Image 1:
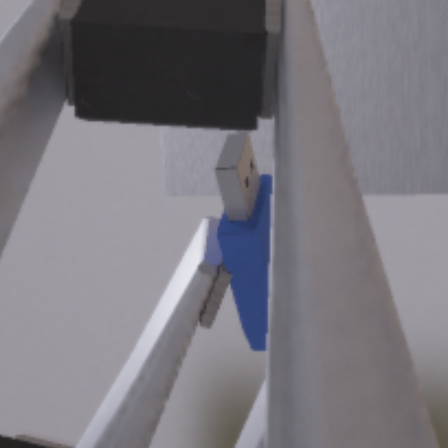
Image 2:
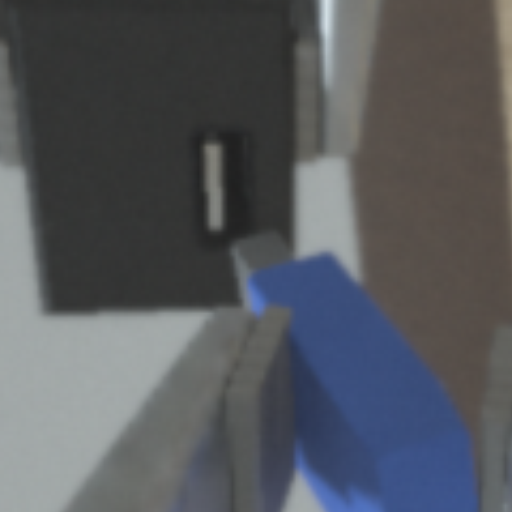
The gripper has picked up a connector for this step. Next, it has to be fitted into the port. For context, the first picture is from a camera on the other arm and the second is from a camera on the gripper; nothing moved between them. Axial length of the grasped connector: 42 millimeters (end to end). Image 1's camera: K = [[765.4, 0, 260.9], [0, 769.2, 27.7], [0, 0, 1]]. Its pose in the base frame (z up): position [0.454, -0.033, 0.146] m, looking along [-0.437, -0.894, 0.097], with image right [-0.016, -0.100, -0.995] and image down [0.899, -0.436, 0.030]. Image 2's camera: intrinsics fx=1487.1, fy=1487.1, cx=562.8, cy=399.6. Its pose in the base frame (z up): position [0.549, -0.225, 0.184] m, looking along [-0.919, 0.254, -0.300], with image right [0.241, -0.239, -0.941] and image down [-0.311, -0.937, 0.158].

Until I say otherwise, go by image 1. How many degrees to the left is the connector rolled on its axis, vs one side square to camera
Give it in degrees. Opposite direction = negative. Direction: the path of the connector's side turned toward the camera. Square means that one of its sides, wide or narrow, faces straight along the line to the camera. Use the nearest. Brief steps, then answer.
Across its tip, its midline runs from (220, 150) to (243, 148)
Square to the camera, that would run from (220, 152) to (243, 146)
So it's rolled about 19° to the left
Final answer: 19
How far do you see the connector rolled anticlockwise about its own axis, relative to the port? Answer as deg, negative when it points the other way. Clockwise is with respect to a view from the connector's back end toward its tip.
8
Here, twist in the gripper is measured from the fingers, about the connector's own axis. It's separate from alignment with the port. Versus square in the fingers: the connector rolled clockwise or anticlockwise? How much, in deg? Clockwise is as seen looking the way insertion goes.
8 degrees anticlockwise
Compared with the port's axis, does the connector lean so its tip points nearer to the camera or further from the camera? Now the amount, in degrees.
1 degree further
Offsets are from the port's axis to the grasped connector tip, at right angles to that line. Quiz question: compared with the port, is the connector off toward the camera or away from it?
Away from it
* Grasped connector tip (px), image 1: (231, 149)
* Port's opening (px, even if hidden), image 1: (216, 71)
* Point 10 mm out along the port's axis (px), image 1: (214, 120)
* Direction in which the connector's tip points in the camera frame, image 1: [-0.20, -0.90, -0.39]
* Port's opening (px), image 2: (223, 189)
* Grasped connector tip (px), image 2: (263, 289)
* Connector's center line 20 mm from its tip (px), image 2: (334, 388)
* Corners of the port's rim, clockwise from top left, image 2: (194, 133), (246, 132), (250, 243), (200, 244)
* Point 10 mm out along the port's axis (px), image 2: (225, 230)
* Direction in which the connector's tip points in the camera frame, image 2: [-0.46, -0.49, 0.74]
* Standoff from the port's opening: 17.6 mm
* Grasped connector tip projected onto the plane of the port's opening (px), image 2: (254, 212)
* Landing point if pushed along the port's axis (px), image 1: (236, 65)
